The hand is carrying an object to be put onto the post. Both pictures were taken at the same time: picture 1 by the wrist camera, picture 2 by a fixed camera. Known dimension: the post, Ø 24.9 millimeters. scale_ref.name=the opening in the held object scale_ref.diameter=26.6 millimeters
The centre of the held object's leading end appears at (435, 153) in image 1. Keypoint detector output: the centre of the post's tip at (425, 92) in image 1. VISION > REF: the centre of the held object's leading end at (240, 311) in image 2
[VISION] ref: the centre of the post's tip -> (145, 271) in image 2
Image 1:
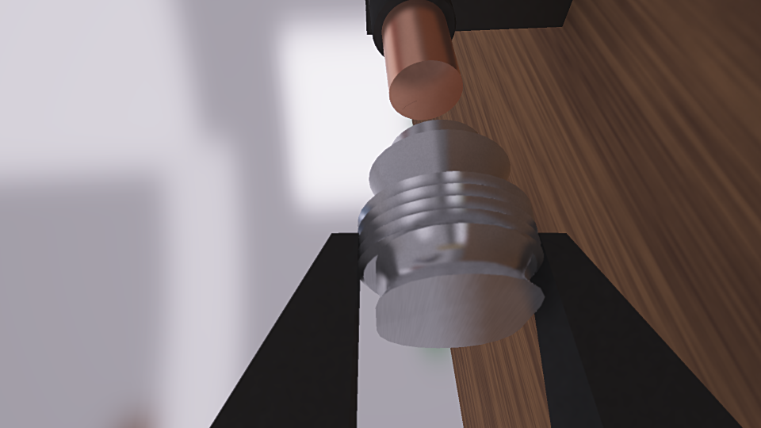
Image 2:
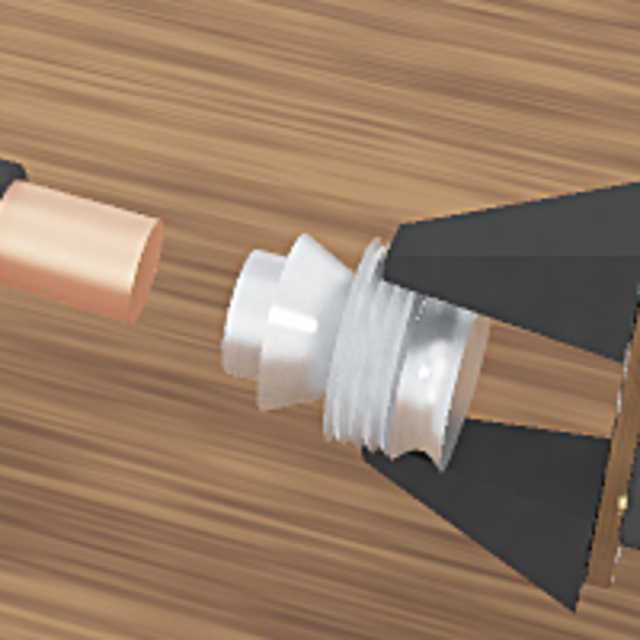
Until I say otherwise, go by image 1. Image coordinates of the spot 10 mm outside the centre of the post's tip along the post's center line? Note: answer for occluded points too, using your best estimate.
(429, 113)
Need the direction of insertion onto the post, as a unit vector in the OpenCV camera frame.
[-0.07, -0.83, 0.56]
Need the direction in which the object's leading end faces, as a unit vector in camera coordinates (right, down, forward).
[-0.01, -0.84, 0.55]
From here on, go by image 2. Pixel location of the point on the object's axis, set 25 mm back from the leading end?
(348, 338)
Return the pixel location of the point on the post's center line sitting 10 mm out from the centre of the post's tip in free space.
(187, 283)
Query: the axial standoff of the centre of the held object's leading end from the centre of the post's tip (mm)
24.0
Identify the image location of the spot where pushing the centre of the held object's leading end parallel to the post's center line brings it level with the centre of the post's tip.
(140, 282)
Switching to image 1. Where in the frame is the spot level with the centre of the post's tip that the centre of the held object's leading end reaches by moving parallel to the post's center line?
(425, 100)
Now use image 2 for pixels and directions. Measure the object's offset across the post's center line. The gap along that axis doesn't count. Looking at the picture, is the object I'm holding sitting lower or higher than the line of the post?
lower
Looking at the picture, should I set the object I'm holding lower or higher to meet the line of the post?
higher
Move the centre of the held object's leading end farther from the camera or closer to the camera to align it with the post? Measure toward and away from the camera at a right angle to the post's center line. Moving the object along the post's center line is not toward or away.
Farther
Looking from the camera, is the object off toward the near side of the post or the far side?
Near side
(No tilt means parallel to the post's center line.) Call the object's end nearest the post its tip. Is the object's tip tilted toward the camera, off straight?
No.
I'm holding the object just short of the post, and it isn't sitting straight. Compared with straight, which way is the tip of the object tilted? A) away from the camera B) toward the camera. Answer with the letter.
A
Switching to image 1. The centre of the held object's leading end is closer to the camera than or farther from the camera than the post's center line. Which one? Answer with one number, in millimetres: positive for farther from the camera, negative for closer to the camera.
+3.6
